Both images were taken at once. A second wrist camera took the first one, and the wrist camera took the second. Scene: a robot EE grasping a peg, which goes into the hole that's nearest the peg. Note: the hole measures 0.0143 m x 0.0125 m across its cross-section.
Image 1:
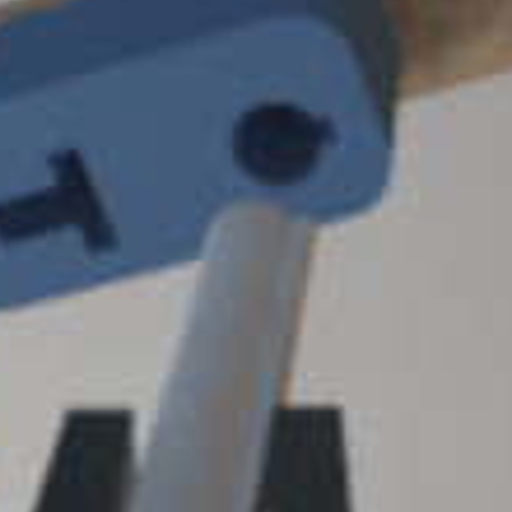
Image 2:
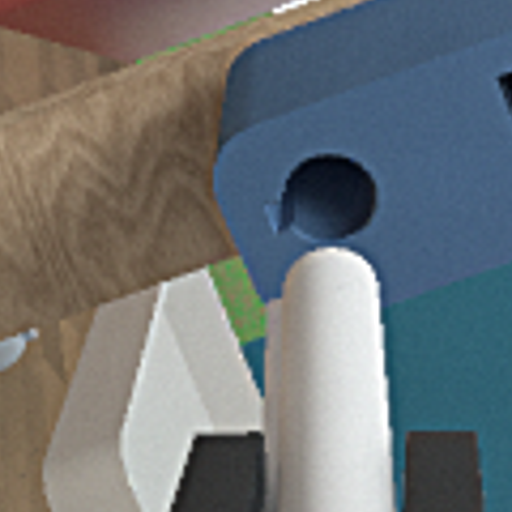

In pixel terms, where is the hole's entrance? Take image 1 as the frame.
(278, 144)
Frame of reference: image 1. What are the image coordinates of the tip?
(255, 242)
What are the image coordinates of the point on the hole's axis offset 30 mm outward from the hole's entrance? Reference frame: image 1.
(251, 257)
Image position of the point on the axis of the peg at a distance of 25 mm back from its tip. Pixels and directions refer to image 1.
(227, 357)
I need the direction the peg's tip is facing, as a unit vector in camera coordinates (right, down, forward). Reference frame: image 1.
[0.13, -0.32, 0.94]
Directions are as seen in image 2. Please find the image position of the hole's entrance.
(328, 199)
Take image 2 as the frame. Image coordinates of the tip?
(330, 291)
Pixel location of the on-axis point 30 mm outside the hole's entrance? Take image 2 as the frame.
(330, 302)
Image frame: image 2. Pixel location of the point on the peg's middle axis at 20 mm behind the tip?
(332, 375)
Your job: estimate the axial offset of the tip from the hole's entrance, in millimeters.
27
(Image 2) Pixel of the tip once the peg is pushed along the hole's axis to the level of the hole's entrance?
(328, 200)
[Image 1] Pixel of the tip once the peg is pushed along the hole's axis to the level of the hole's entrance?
(278, 143)
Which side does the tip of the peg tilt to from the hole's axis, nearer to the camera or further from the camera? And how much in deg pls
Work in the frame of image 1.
0.0°
